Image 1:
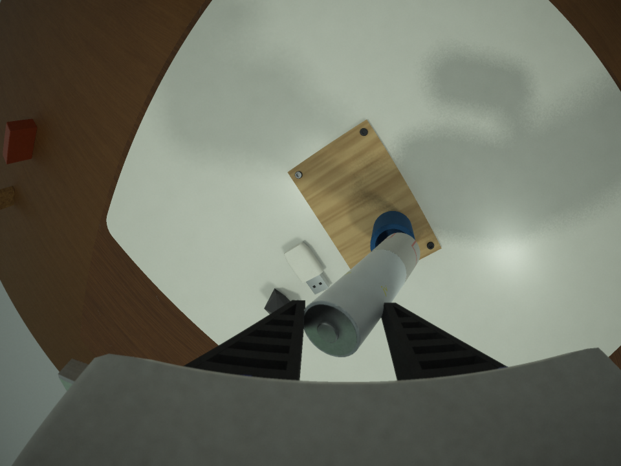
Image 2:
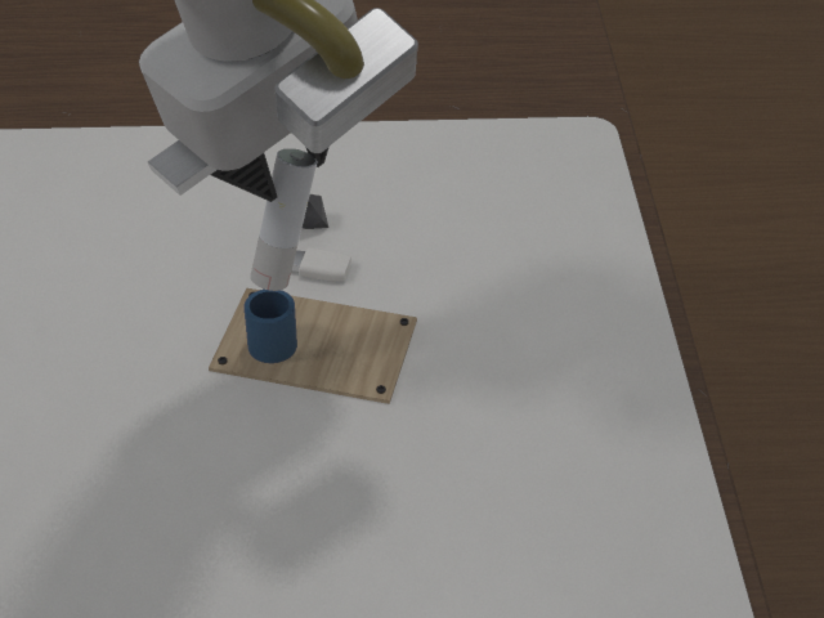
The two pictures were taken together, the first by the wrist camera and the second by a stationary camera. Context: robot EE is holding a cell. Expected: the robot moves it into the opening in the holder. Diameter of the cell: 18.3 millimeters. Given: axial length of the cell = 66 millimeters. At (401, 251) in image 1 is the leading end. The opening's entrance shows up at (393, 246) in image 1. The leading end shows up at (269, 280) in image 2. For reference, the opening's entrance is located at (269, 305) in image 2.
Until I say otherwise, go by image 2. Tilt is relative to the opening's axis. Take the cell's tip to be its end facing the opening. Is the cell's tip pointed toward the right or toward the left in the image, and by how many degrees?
Toward the left, 15°
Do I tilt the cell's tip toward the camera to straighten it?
No.
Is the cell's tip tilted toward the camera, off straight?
Yes.
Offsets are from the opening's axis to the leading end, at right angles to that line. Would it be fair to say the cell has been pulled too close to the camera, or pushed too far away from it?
pulled
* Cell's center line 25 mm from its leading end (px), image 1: (382, 273)
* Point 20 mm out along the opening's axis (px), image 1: (393, 261)
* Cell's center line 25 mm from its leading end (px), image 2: (279, 234)
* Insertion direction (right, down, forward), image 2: [-0.01, 0.72, 0.69]
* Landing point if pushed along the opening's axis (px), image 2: (271, 314)
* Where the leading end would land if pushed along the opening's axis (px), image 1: (399, 236)
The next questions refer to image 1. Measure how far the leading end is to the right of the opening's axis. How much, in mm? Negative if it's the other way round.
+3.8
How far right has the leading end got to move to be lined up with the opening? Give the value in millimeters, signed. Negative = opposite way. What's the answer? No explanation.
-3.8
